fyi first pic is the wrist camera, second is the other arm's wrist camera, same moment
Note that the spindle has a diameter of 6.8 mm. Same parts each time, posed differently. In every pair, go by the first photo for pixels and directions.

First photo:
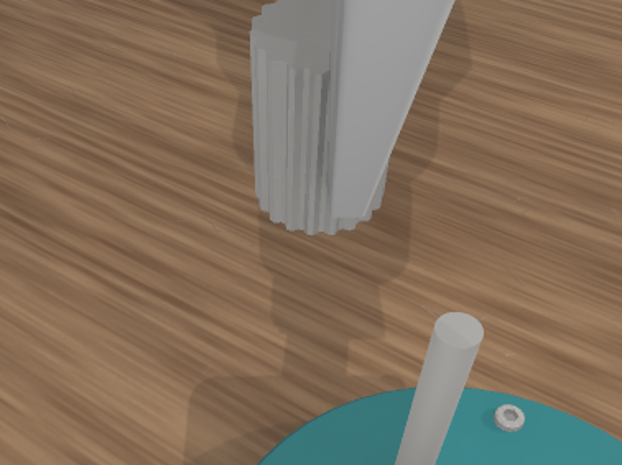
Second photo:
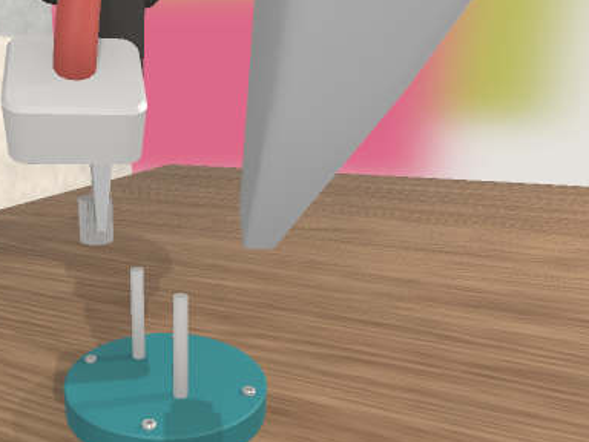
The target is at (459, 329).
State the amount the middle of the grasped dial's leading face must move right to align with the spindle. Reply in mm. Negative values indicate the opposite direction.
22.6
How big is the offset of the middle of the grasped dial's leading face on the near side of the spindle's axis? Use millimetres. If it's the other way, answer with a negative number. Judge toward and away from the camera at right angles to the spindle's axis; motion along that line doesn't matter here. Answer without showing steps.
-10.4

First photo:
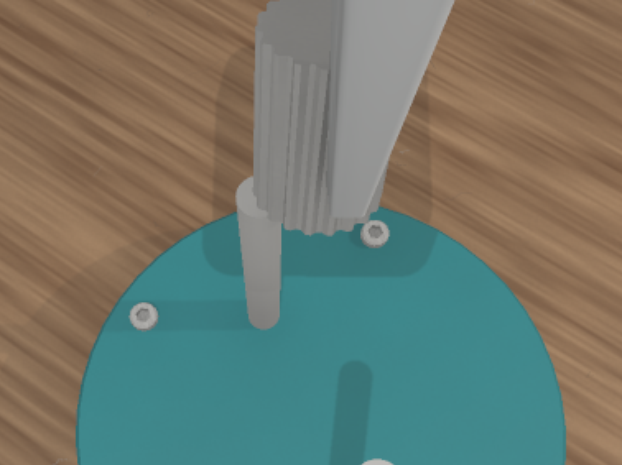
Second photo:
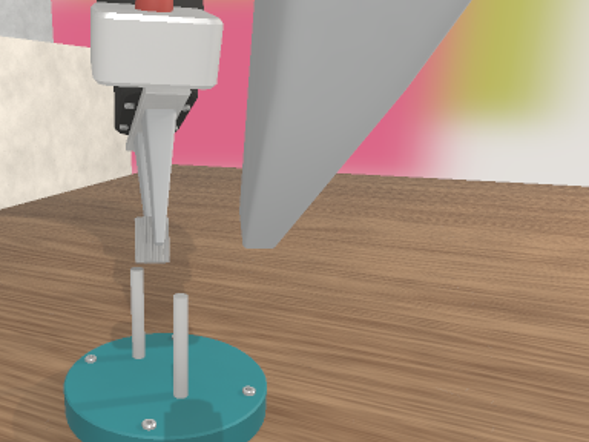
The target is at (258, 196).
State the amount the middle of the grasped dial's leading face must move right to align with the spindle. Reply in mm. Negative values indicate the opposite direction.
-8.2
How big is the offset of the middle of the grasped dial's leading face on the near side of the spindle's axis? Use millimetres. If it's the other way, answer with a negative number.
0.9

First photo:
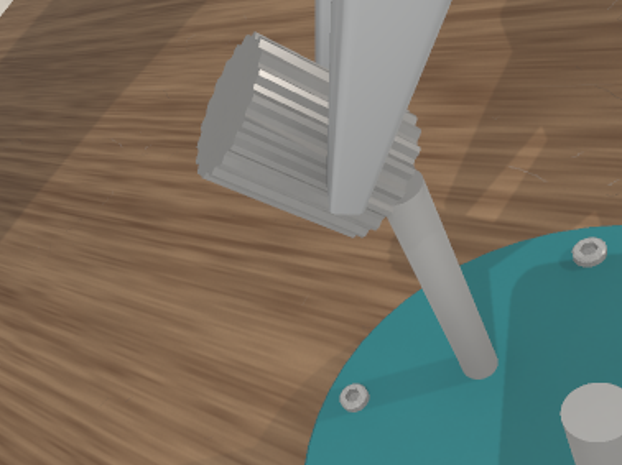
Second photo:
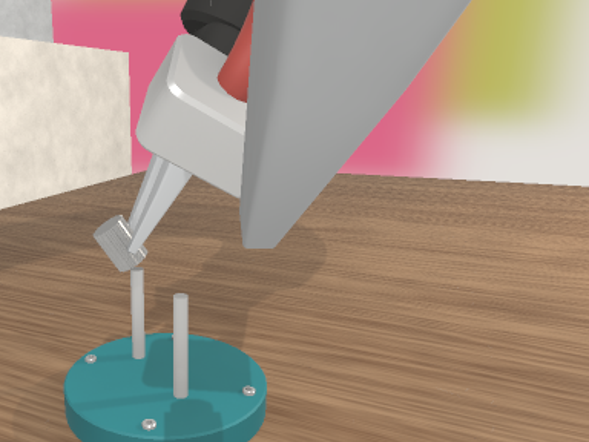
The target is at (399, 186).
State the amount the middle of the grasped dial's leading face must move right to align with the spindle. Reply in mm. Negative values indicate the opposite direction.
2.1
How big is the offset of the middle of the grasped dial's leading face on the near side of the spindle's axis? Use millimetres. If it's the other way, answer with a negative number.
1.4

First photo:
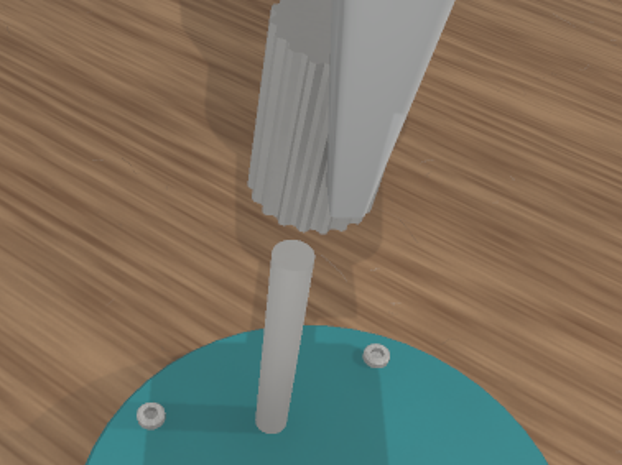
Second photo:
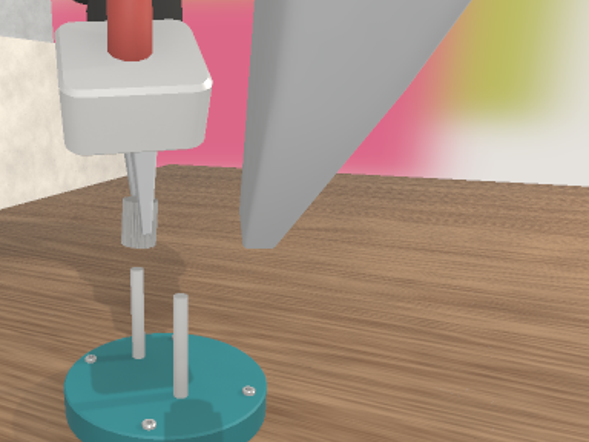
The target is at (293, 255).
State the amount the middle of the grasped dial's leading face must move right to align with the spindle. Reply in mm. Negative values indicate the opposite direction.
-1.2
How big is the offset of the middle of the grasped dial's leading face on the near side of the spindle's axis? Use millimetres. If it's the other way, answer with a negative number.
0.2

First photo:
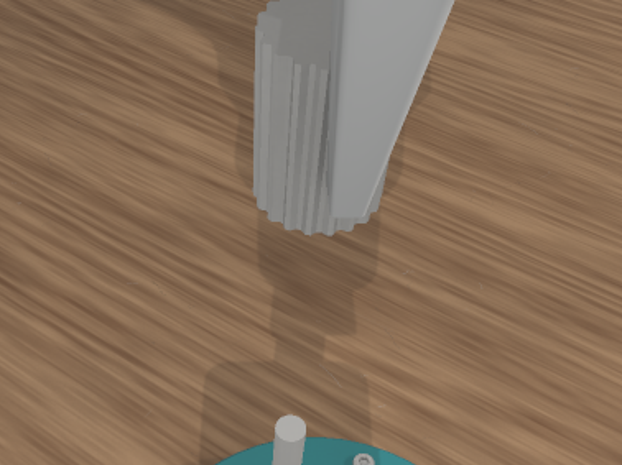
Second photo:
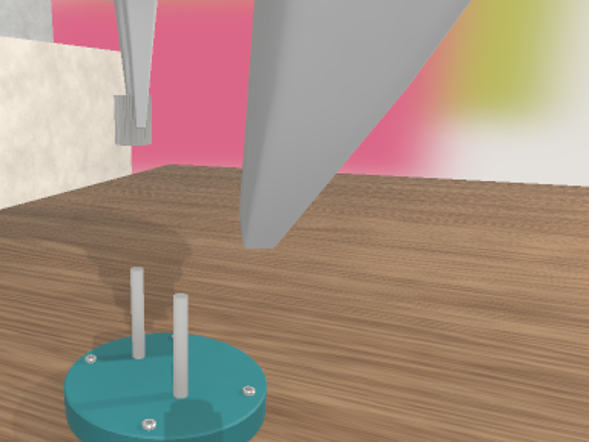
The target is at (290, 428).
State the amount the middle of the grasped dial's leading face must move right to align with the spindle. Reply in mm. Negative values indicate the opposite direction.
0.0
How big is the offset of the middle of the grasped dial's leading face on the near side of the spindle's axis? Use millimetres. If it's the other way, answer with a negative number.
0.0
